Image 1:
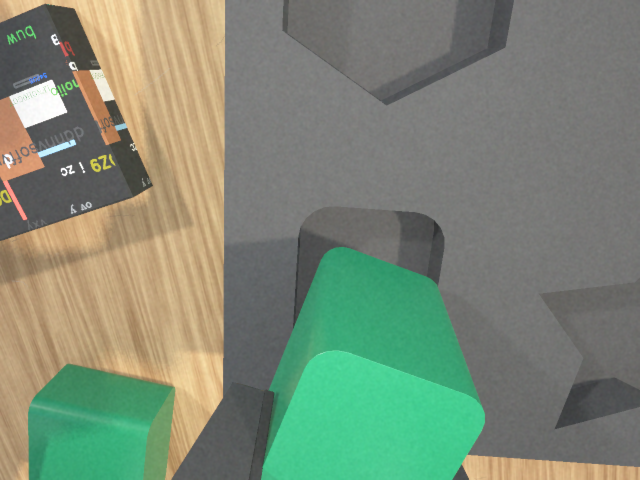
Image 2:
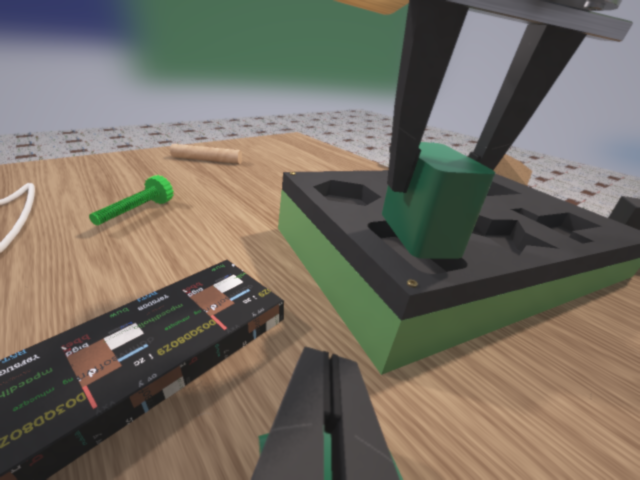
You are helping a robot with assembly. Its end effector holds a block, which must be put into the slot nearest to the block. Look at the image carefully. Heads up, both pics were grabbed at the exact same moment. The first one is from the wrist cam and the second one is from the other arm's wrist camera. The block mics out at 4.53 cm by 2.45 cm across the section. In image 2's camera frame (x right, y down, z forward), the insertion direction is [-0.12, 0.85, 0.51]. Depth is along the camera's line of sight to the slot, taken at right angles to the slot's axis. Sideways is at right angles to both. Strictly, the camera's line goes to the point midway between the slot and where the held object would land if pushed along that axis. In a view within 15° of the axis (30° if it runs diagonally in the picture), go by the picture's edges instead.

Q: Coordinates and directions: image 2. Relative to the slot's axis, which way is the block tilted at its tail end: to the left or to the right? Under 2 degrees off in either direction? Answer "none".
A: none

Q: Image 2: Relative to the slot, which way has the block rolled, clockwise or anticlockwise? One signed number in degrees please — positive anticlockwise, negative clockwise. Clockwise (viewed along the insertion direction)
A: -16

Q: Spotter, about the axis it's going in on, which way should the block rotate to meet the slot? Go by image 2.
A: Counterclockwise

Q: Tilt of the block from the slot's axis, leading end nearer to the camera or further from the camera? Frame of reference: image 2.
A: further

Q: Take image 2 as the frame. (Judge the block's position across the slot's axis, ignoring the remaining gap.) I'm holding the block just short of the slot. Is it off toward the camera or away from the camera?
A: It's off toward the camera.

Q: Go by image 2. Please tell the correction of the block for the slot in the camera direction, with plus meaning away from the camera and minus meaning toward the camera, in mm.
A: +5.4 mm
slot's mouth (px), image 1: (362, 321)
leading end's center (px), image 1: (345, 356)
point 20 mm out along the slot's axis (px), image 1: (368, 373)
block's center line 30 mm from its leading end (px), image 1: (343, 463)
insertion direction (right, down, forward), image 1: [0.02, -0.35, 0.94]
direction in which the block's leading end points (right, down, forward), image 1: [0.06, -0.34, 0.94]
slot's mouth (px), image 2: (413, 242)
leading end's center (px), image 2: (418, 232)
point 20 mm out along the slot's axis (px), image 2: (425, 206)
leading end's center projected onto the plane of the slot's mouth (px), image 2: (413, 247)
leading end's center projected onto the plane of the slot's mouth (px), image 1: (344, 335)

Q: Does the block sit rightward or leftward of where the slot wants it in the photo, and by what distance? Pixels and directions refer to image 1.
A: Leftward, 4.2 mm

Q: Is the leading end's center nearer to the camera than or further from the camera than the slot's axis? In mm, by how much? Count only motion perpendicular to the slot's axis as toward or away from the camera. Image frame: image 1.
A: further, 3.3 mm

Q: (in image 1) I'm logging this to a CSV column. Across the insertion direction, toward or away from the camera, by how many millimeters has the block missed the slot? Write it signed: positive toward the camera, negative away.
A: -3.3
